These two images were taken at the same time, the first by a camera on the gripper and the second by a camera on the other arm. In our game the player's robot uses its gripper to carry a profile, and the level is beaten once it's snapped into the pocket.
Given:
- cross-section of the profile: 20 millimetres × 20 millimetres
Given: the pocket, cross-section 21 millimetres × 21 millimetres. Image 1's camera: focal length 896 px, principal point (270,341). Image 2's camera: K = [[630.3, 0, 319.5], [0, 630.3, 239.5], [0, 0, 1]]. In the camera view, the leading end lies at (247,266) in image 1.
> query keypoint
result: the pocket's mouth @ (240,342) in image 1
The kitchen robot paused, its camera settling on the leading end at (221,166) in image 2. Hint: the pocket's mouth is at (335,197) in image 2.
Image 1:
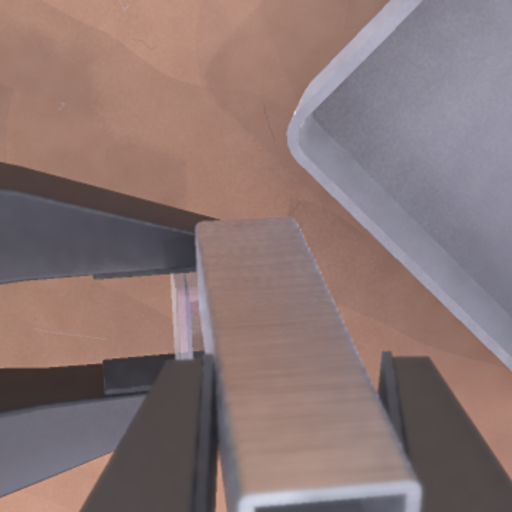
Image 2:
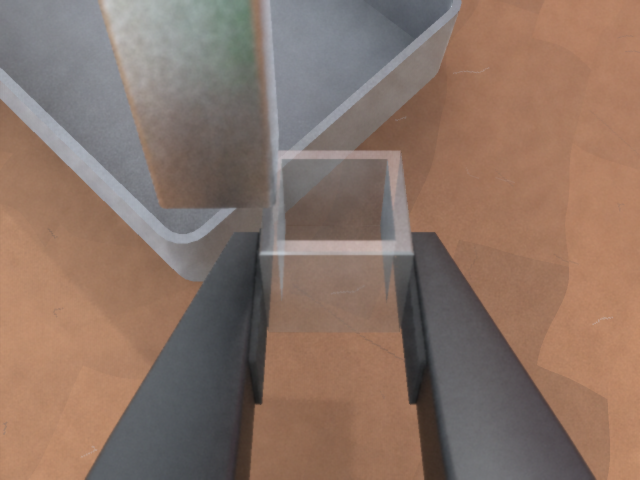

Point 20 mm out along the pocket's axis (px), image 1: (253,388)

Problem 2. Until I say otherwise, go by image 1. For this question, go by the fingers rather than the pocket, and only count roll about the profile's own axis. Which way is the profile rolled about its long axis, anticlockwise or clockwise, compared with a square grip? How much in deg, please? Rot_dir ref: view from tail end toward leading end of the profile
0.2° clockwise
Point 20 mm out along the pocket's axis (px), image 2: (337,112)
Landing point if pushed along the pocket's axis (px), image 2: (226,194)
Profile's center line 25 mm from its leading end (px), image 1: (262,320)
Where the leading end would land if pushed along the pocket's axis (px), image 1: (242,253)

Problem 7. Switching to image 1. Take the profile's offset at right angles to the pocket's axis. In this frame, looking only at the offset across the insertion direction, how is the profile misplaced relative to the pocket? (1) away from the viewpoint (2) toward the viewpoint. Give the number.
2
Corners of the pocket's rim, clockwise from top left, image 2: (281,159), (387,159), (395,240), (276,240)

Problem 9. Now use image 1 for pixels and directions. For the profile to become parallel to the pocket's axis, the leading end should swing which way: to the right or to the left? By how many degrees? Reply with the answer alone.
1.5° left
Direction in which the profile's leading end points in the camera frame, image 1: [-0.13, -0.45, 0.89]

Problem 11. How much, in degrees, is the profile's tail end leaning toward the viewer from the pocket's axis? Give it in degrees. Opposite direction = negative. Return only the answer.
+0.4
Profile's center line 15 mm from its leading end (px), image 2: (210,99)

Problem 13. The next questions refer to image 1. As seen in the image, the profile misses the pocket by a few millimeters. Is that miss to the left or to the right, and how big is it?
To the right, 5.9 mm

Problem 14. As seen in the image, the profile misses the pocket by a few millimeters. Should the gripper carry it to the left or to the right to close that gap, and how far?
To the left, 5.9 mm

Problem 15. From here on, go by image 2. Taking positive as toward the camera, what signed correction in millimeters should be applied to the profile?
+2.5 mm
